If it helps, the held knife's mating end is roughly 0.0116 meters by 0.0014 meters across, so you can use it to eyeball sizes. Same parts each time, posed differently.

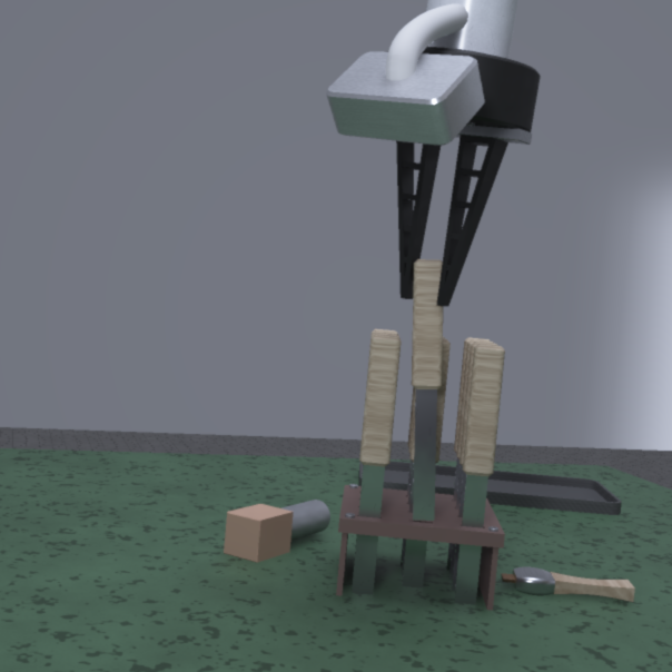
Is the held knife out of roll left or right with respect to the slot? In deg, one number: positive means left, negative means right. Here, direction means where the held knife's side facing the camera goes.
1

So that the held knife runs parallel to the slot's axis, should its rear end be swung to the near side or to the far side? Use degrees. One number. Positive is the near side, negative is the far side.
4

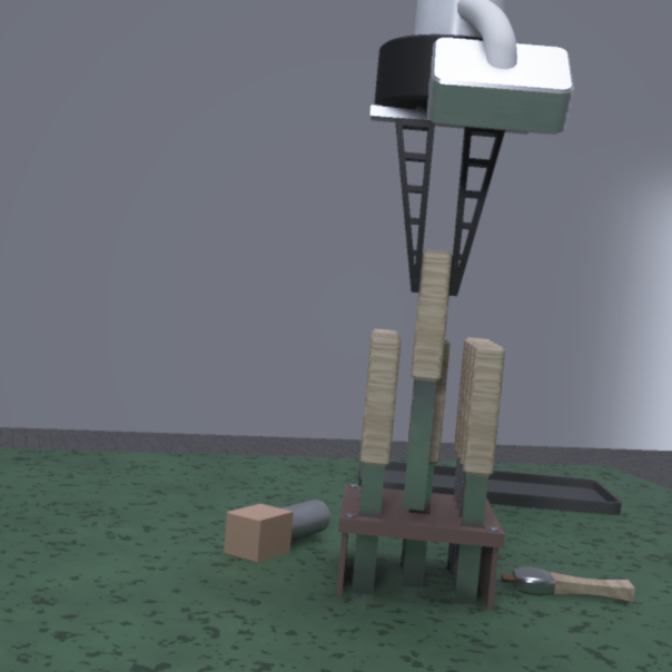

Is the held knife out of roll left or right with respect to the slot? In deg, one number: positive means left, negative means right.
8

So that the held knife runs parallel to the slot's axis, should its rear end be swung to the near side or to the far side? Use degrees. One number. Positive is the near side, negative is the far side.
0

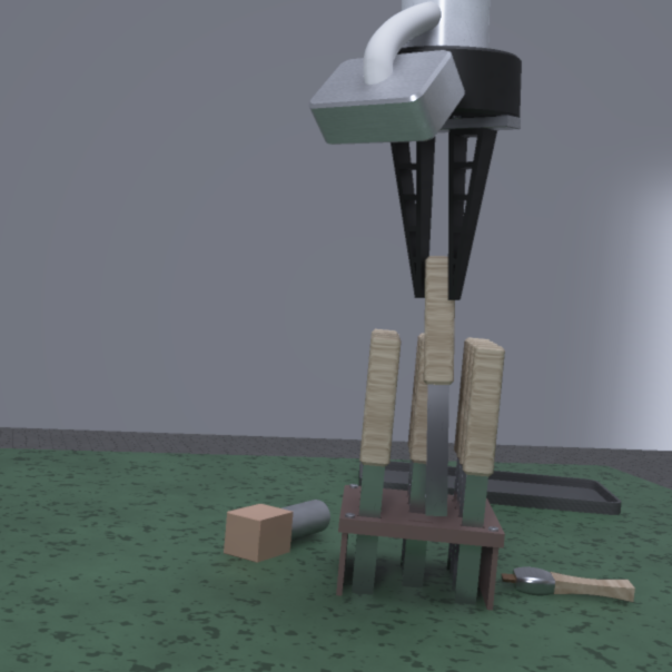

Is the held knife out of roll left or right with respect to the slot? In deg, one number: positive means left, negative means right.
2

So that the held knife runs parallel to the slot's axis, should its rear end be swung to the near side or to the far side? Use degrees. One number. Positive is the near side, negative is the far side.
6

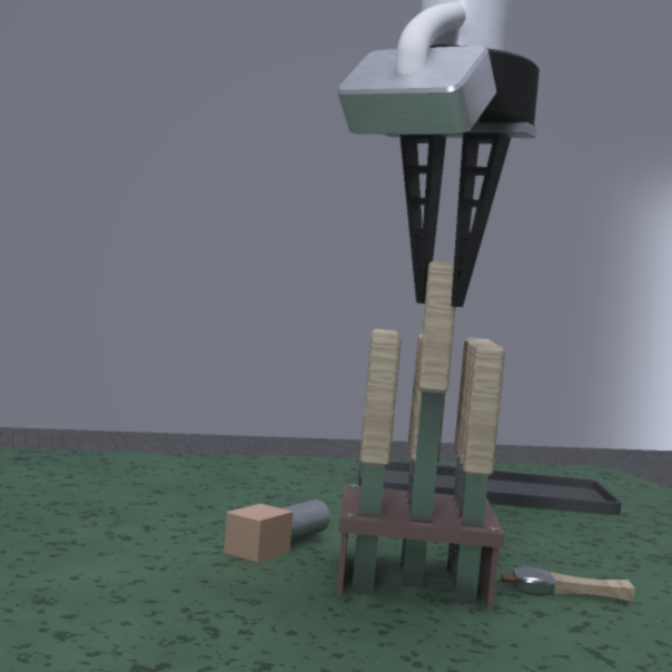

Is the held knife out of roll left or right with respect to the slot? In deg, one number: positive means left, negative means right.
0

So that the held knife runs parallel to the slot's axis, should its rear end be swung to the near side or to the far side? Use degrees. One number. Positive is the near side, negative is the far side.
0

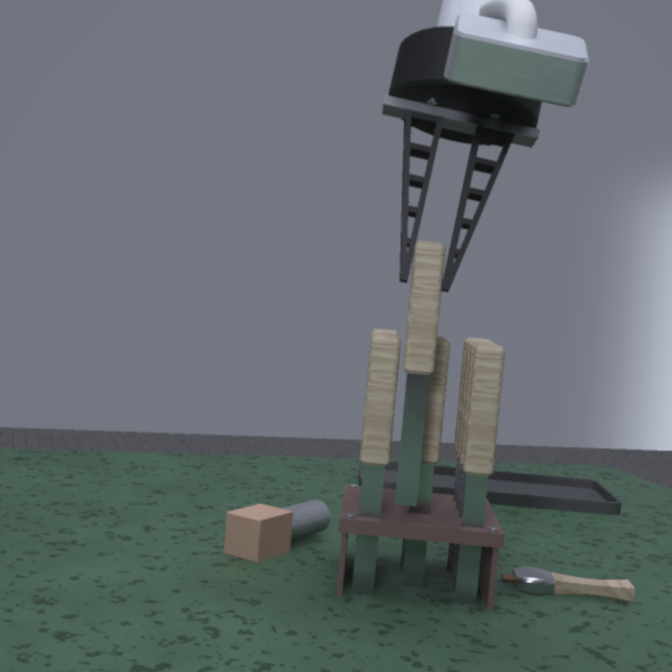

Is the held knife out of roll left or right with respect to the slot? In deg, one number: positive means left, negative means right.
-1

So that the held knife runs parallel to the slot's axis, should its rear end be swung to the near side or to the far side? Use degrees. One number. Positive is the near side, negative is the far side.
0

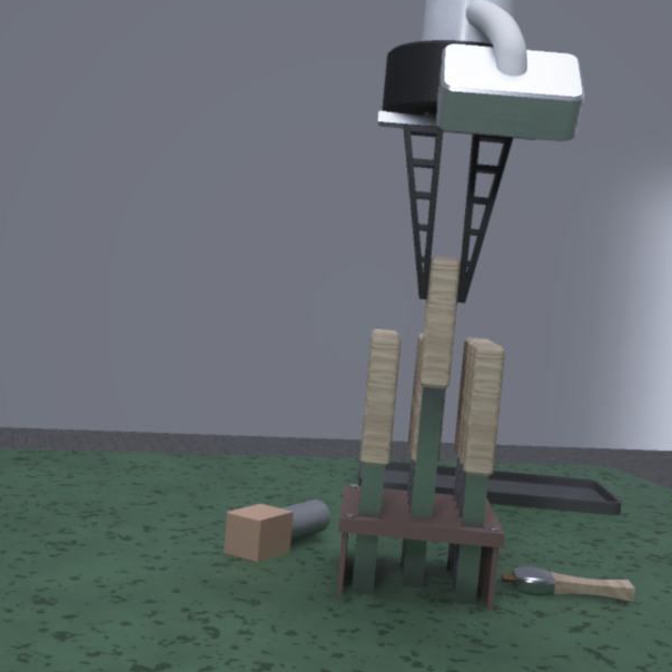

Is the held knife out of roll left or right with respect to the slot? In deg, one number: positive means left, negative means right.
0

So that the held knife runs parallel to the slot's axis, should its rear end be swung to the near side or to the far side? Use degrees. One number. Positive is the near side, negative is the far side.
0

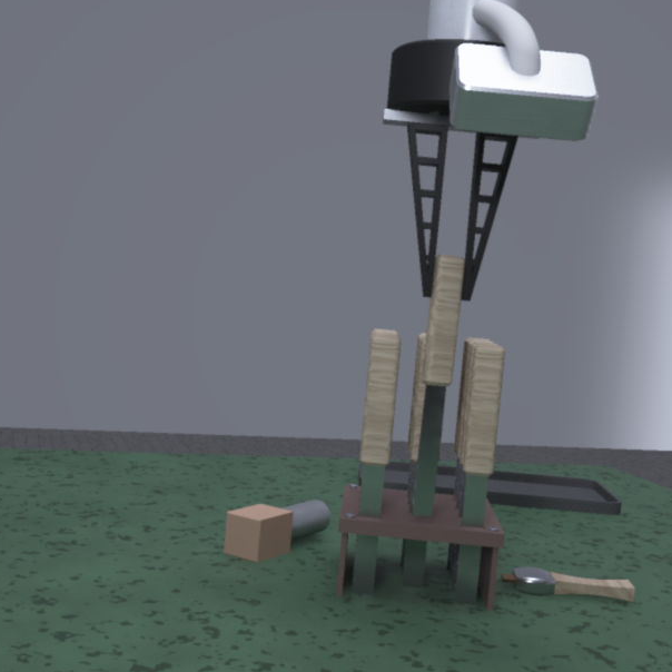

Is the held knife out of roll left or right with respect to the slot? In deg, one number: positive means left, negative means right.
-21

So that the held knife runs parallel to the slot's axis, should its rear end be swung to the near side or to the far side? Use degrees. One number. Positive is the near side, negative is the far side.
2

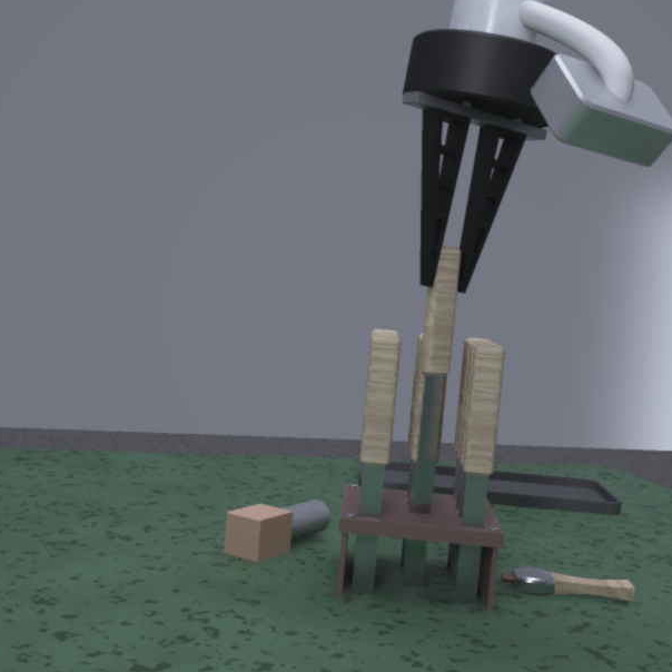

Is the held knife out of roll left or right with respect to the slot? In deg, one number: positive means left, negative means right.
-31

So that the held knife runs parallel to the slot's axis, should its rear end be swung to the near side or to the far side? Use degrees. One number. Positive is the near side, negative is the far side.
0
